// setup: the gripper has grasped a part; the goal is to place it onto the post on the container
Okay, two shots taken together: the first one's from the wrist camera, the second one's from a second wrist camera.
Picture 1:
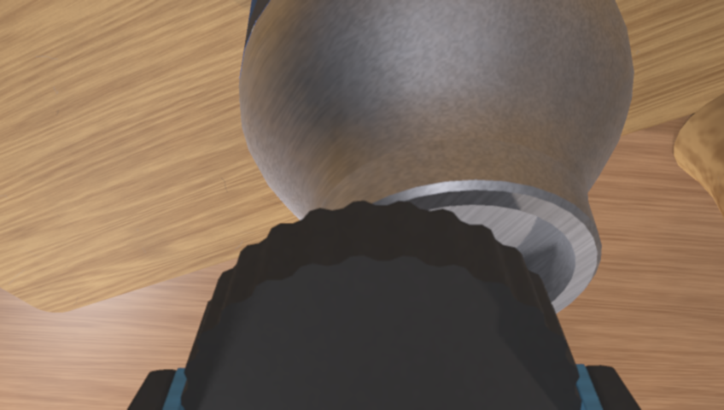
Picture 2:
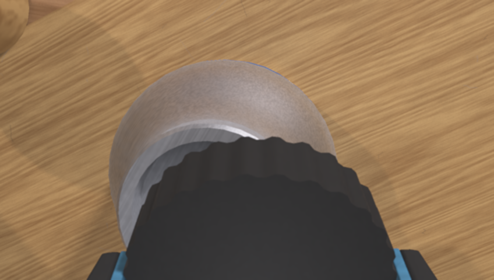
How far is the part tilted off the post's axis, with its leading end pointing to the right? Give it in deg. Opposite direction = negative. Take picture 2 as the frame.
-6
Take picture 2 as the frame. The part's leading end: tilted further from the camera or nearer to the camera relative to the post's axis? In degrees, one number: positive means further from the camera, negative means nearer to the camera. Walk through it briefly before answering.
Leading end at (258, 240)
10 mm back along its center line: (258, 270)
If it were straight, that would be at (257, 257)
The difference has a component of 13.7 px further from the camera
At about 4.11 px/mm, that's 13.7 / 4.11 = 3.3 mm
Its rear end leans asin(3.3 / 10) = 19° that way, so its leading end points nearer to the camera
Answer: -19
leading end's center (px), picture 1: (378, 352)
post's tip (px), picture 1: (454, 280)
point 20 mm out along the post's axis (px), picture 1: (468, 382)
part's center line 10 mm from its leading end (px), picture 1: (379, 397)
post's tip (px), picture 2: (207, 216)
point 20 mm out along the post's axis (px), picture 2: (196, 245)
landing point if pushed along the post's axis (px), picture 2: (259, 219)
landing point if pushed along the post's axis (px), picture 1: (375, 280)
